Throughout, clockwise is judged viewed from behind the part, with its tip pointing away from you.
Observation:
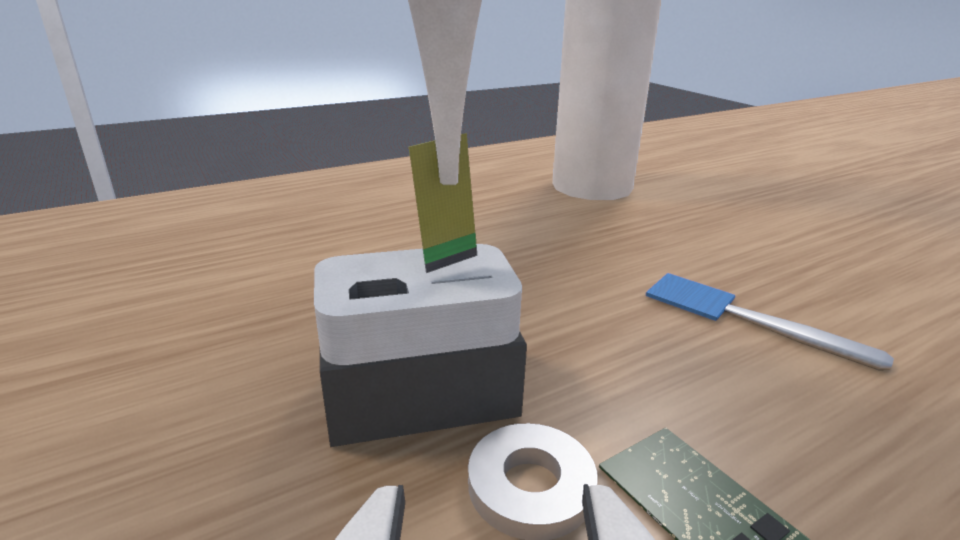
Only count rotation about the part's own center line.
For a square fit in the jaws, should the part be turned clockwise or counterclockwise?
Clockwise
